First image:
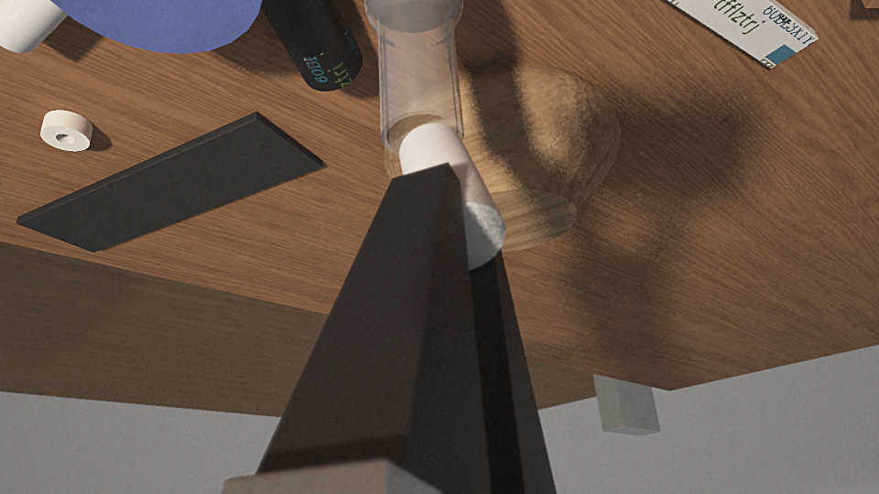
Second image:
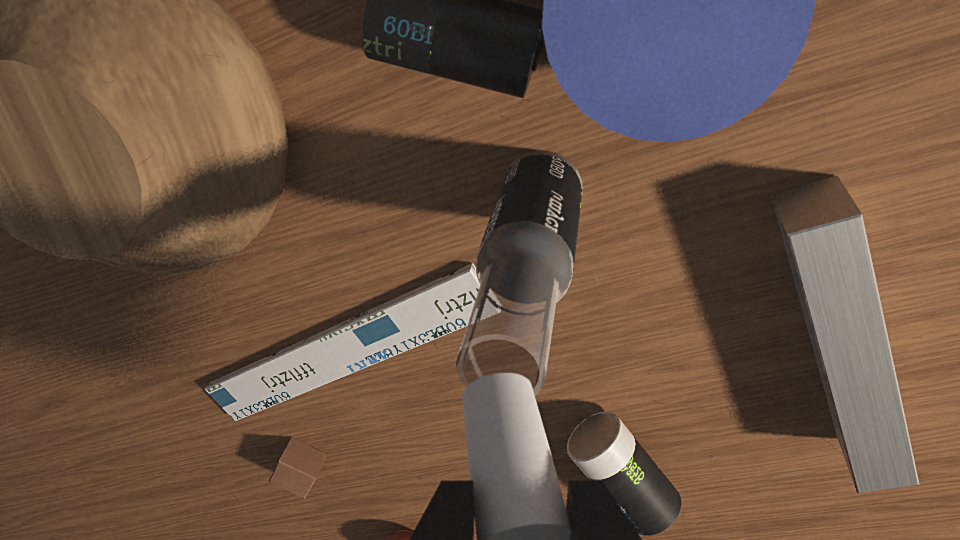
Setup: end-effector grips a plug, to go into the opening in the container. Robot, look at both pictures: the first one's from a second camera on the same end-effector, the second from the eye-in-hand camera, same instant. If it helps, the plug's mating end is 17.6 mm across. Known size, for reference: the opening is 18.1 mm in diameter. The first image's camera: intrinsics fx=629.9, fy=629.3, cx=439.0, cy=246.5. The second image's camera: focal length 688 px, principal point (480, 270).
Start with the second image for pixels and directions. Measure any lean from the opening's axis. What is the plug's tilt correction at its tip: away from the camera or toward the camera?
The tip needs 14° away from the camera.

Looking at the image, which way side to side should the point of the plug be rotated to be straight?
Right

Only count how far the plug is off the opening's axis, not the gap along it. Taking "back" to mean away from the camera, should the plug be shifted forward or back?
forward
